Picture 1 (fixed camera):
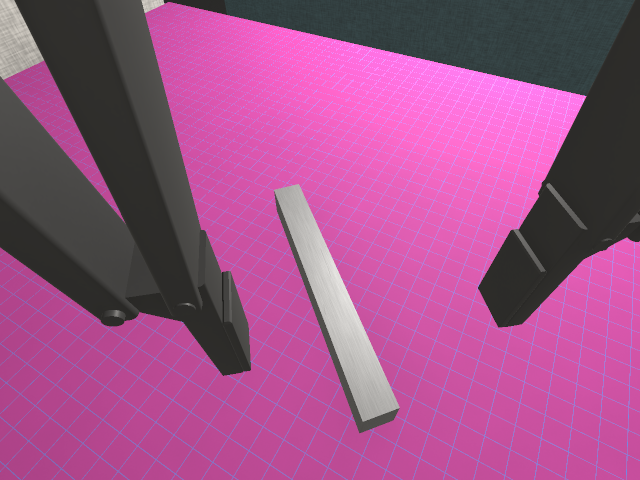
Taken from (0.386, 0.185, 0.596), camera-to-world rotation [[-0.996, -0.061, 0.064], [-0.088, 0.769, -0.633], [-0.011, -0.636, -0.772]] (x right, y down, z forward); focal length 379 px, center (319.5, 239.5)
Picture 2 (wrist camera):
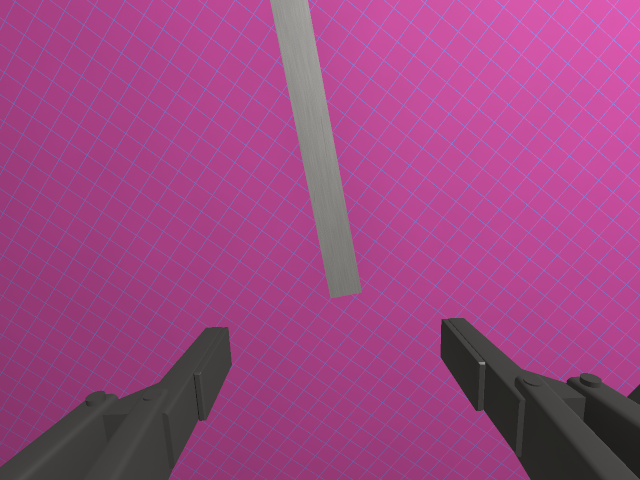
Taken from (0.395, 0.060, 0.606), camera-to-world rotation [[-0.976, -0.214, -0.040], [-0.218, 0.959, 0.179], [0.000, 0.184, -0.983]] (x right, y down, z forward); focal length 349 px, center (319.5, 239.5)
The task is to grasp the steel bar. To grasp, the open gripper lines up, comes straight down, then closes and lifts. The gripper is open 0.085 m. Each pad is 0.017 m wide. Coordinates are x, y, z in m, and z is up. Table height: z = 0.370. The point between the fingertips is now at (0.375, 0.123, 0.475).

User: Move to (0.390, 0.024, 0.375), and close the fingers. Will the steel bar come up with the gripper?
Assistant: Yes
